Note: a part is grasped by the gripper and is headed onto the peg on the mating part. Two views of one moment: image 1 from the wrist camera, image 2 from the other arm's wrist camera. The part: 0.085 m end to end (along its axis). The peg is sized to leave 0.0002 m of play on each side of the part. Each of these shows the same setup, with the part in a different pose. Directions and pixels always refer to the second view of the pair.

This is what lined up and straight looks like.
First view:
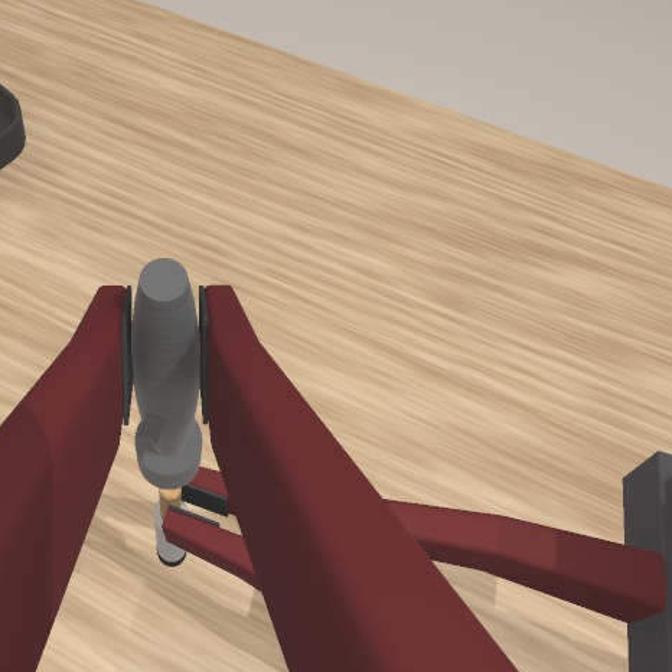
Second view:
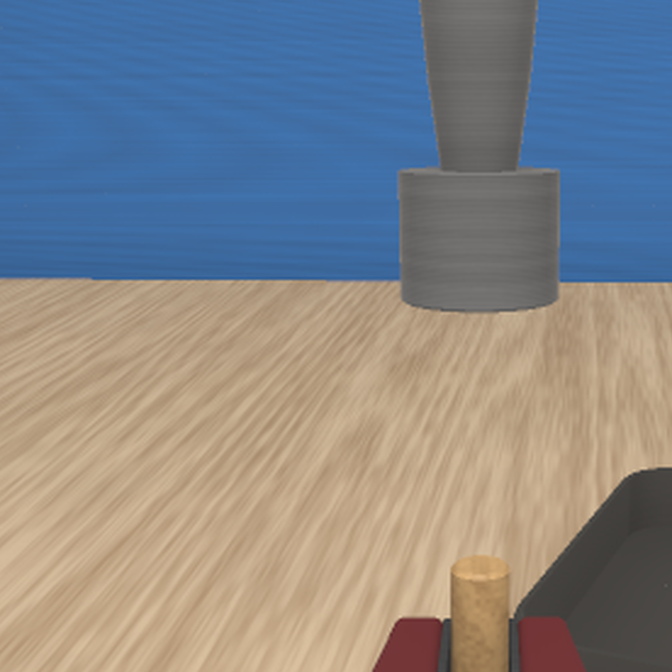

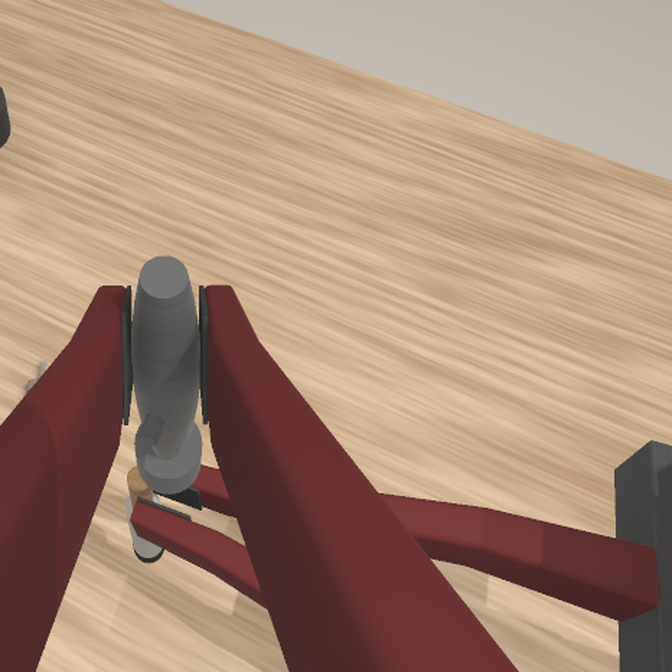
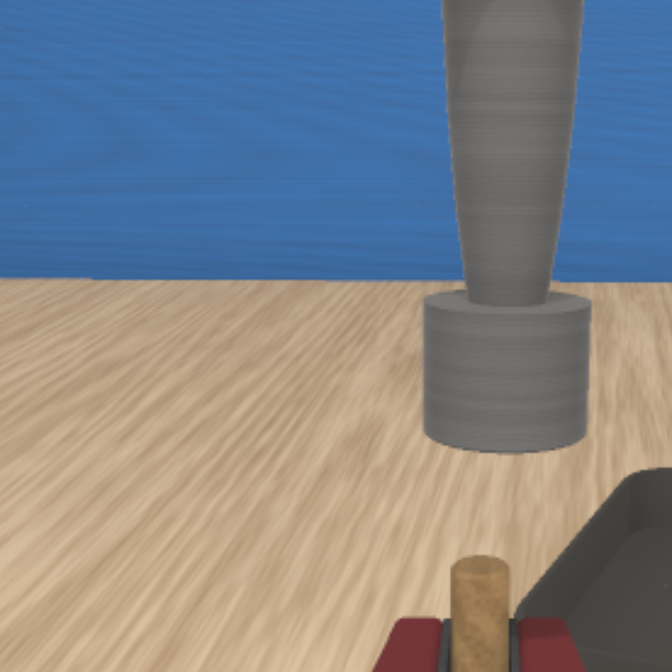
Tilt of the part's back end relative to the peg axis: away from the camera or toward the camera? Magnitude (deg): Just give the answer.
0.3° away
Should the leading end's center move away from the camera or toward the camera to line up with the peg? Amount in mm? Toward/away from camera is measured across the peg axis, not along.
7.5 mm away
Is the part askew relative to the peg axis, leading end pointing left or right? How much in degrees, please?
0.9° left
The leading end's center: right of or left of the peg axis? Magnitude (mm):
2.4 mm right
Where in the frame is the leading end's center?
(504, 431)
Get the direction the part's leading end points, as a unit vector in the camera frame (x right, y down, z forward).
[-0.02, 0.97, 0.24]

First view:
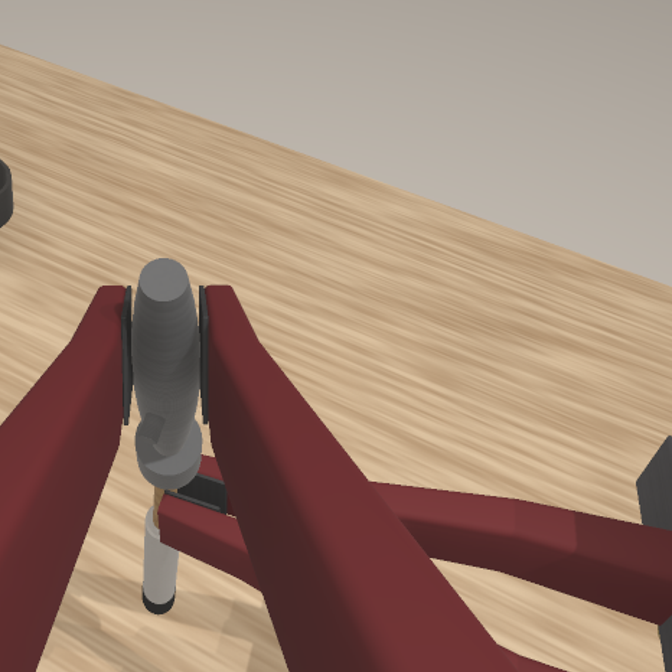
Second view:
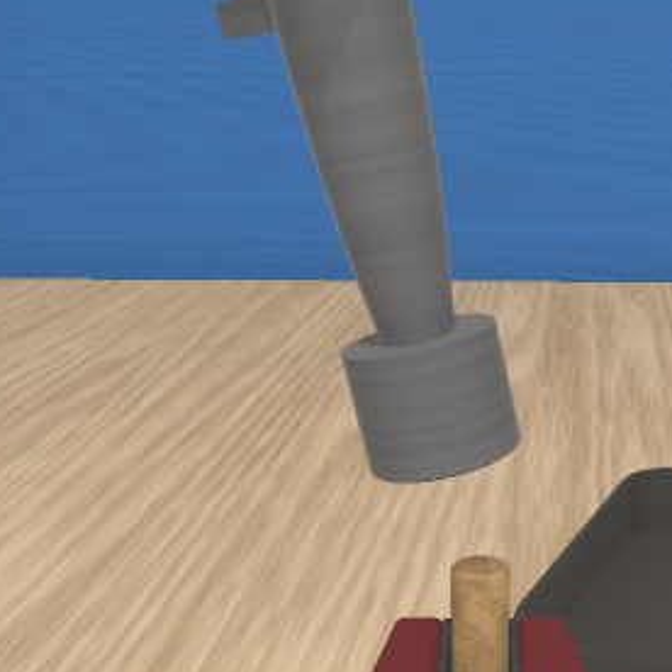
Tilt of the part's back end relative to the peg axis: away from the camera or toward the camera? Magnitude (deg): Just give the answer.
1.3° toward
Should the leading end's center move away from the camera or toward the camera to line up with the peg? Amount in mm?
1.1 mm away
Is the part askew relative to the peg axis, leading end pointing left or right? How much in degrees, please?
12.0° right
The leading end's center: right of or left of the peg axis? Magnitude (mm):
3.4 mm left
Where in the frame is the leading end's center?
(446, 454)
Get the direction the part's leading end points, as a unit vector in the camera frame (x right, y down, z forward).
[0.21, 0.94, 0.27]

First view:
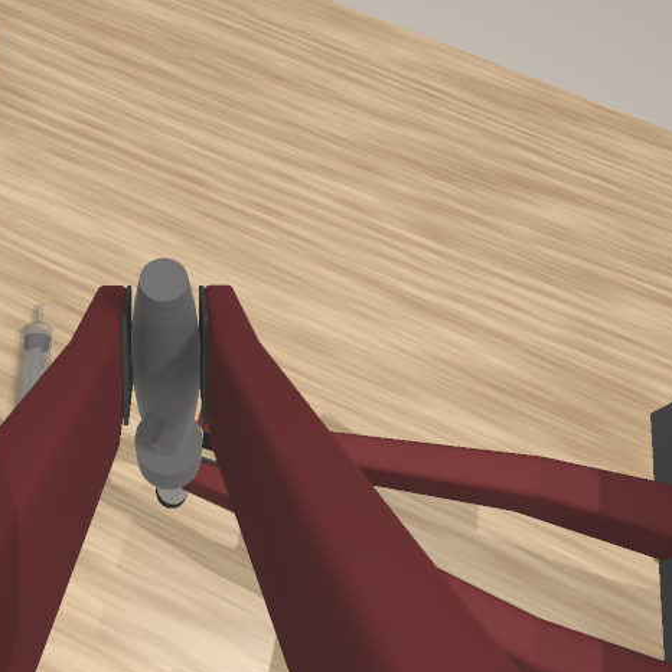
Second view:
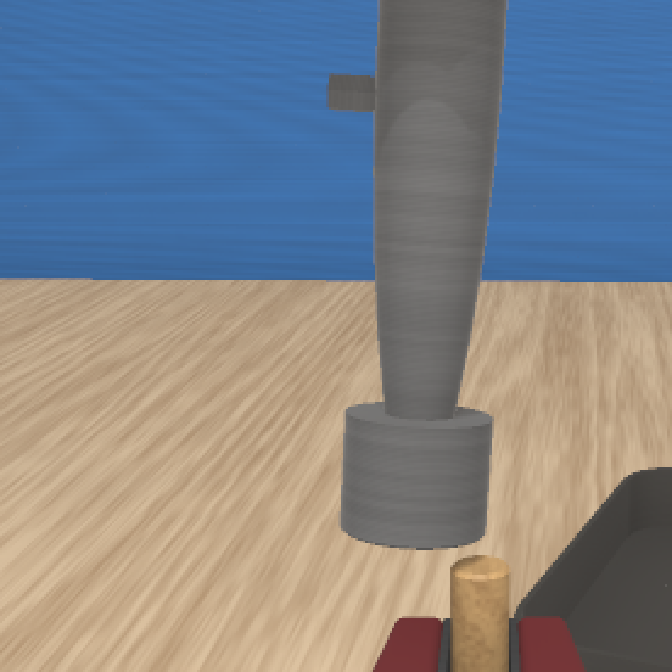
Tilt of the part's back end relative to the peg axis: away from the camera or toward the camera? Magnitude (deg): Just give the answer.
4.8° away
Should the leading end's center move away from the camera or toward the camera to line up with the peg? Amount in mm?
3.8 mm toward
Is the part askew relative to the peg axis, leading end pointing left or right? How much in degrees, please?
4.0° left
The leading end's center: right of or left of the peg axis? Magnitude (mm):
6.9 mm left
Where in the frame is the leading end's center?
(413, 529)
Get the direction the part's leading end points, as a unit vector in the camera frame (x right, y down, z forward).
[-0.07, 0.98, 0.16]
